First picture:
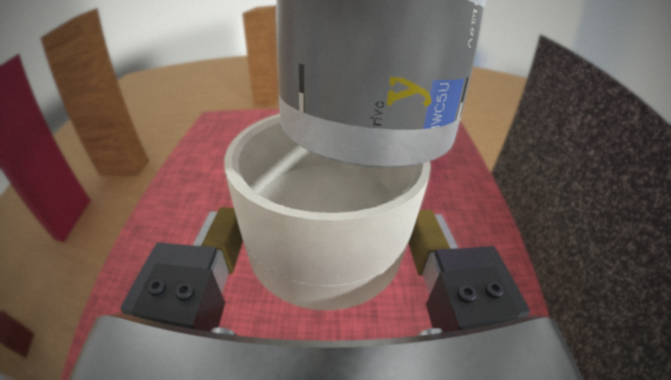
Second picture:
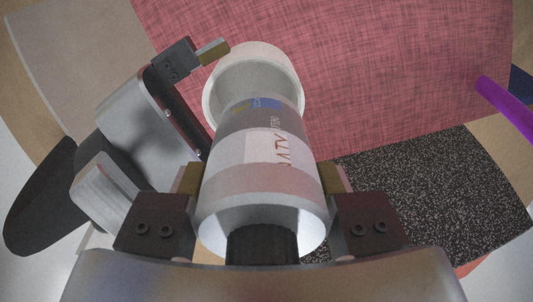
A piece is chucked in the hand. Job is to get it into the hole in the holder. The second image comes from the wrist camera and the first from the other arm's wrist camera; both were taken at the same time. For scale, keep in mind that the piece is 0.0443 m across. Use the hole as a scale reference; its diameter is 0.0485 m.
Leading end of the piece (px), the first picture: (367, 124)
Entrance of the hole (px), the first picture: (327, 146)
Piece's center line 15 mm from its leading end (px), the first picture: (373, 68)
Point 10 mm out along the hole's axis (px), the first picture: (329, 112)
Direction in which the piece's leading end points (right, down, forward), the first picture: [-0.04, 0.78, 0.63]
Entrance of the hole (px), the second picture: (253, 106)
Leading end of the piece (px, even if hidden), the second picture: (260, 127)
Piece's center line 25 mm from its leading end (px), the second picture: (261, 159)
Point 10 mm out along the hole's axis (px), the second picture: (252, 115)
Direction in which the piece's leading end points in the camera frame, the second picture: [-0.03, -0.63, 0.78]
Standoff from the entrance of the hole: 0.71 cm
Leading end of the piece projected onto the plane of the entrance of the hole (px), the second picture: (260, 120)
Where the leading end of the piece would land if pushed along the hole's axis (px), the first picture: (365, 148)

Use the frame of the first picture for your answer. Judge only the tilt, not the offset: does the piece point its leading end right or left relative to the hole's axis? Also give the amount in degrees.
0°

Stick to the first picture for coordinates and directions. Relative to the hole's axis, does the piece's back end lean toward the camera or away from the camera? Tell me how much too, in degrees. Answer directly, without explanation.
0°

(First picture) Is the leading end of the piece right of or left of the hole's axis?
Right

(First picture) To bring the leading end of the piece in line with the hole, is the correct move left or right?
Left
